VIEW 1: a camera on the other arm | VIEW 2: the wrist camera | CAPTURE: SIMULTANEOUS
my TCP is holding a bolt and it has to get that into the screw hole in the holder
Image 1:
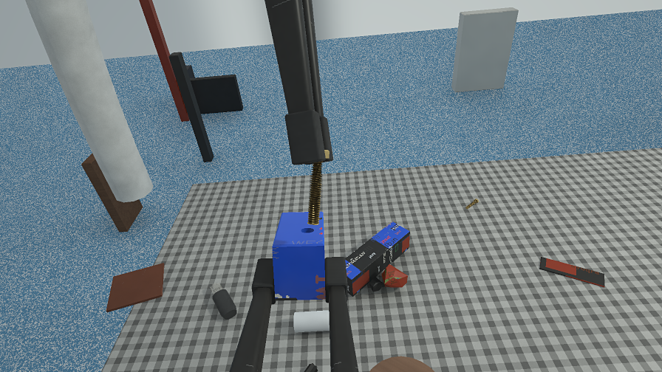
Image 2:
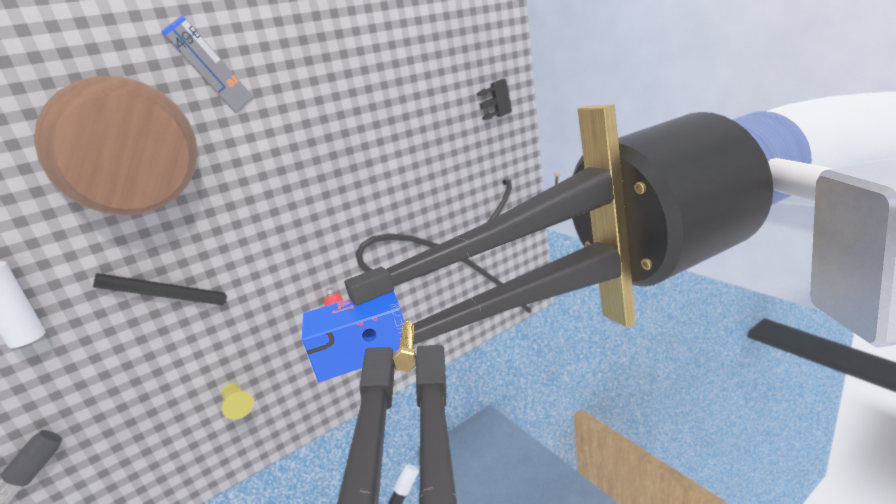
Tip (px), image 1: (313, 223)
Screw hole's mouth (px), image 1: (307, 230)
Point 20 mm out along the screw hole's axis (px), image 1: (305, 177)
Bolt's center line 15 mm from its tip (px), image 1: (316, 178)
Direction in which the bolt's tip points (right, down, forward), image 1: [-0.07, 0.99, 0.08]
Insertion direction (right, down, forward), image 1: [0.01, 0.96, 0.27]
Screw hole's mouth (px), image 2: (369, 335)
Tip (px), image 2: (408, 326)
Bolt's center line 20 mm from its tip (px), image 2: (405, 355)
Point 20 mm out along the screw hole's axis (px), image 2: (375, 365)
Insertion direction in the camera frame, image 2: [-0.24, -0.30, 0.92]
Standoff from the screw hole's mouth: 7.4 mm
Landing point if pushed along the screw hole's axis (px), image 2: (404, 316)
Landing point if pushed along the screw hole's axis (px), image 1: (313, 244)

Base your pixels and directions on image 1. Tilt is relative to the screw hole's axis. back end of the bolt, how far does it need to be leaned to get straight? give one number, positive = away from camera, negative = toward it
-11°

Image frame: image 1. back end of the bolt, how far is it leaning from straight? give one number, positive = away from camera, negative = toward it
+11°

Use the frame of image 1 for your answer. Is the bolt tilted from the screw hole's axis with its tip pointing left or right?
Left

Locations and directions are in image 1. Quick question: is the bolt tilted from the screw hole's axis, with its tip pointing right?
No

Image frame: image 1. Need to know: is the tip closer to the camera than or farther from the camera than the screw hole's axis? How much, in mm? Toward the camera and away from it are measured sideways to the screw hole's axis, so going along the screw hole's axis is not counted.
Closer, 12.9 mm
